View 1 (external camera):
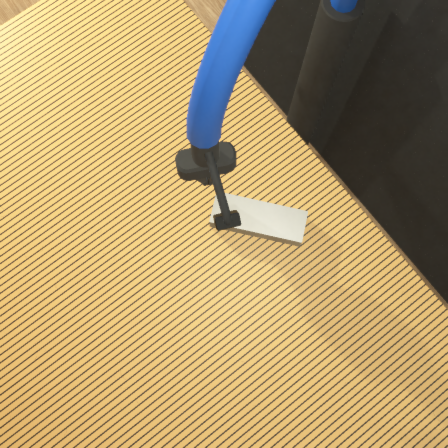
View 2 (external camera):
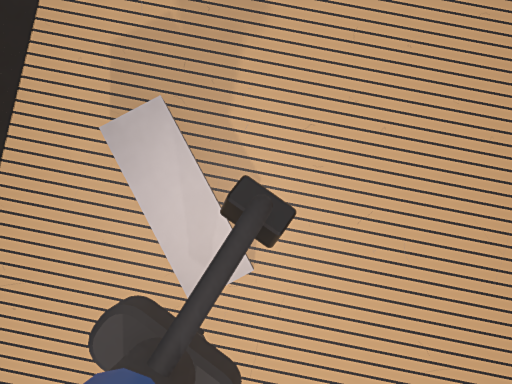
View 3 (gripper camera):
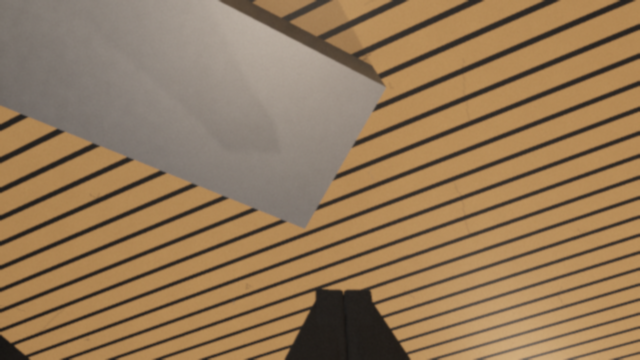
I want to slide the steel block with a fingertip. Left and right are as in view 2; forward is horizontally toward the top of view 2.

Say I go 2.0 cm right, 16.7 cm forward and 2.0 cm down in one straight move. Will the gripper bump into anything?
No.
